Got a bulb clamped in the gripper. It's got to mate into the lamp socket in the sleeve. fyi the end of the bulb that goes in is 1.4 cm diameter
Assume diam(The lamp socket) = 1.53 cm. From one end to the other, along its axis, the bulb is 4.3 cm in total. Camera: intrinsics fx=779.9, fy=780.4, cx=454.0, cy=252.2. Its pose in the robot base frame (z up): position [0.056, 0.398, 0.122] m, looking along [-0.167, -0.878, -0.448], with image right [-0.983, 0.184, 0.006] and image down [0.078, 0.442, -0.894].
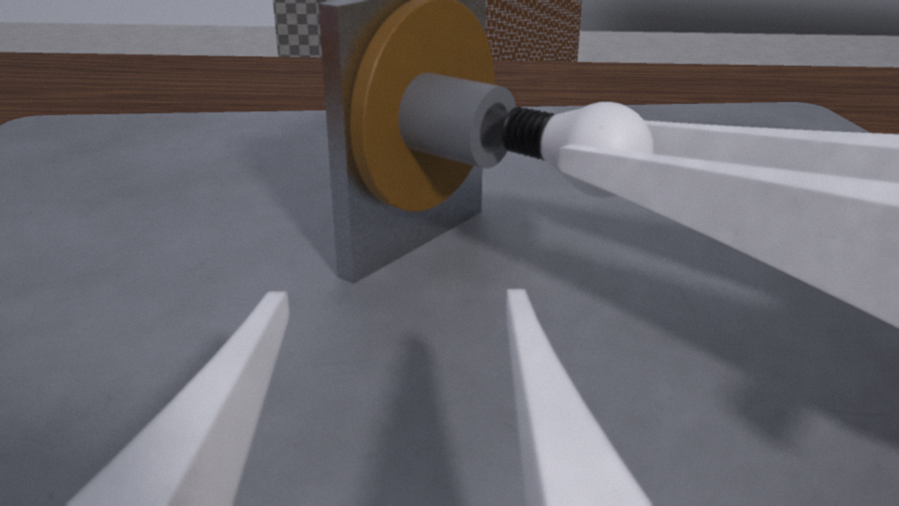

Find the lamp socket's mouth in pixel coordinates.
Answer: (494, 128)
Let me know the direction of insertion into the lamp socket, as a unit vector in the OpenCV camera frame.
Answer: [-0.80, -0.27, 0.53]
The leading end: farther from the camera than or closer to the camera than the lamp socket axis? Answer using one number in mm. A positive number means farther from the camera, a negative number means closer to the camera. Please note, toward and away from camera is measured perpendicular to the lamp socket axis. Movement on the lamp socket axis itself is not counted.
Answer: +2.0
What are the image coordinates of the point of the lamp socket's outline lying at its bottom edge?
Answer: (488, 153)
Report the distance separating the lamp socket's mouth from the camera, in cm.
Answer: 23.6 cm
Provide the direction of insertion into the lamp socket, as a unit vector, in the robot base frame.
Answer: [0.68, -0.73, 0.00]
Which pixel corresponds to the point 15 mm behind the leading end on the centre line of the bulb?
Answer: (557, 139)
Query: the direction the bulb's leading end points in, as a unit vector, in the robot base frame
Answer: [0.67, -0.74, 0.01]
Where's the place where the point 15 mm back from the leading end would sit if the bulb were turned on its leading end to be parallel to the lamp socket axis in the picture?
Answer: (557, 138)
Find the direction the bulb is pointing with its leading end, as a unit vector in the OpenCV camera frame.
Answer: [-0.80, -0.28, 0.54]
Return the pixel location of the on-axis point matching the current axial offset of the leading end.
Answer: (509, 131)
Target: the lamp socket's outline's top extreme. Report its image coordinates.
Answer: (500, 102)
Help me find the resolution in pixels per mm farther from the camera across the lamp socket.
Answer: 1.8
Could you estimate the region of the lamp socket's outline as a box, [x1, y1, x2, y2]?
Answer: [479, 102, 508, 153]
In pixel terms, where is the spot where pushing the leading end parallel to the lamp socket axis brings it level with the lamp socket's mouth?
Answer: (498, 125)
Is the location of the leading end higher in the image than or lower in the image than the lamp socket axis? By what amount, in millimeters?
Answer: 1.0 mm higher
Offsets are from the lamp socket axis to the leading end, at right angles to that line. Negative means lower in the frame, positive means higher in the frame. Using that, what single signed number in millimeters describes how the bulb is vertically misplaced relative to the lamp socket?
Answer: +1.0 mm
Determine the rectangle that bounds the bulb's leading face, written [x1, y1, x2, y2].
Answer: [500, 106, 525, 150]
